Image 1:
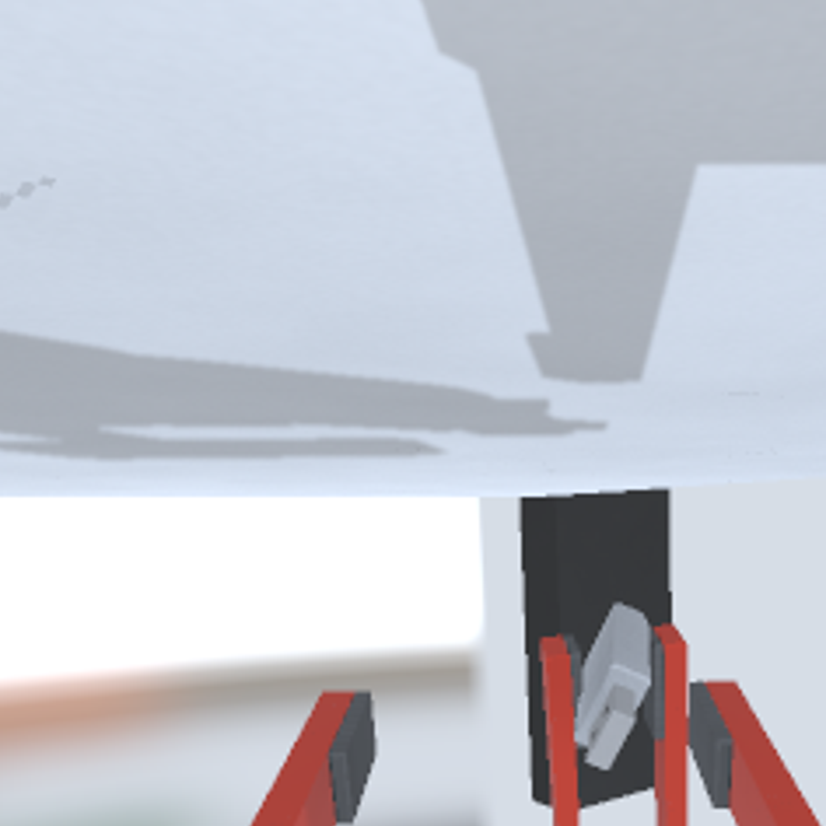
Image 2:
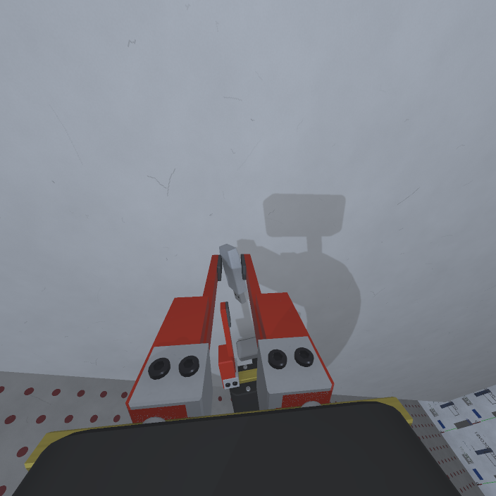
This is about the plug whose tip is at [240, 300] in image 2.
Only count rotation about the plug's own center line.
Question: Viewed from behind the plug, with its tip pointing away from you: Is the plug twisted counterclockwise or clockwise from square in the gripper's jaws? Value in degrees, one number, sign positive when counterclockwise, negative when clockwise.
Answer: +27

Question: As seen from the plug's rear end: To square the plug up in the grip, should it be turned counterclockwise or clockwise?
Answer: Clockwise

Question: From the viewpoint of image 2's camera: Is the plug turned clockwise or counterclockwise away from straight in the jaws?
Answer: Counterclockwise
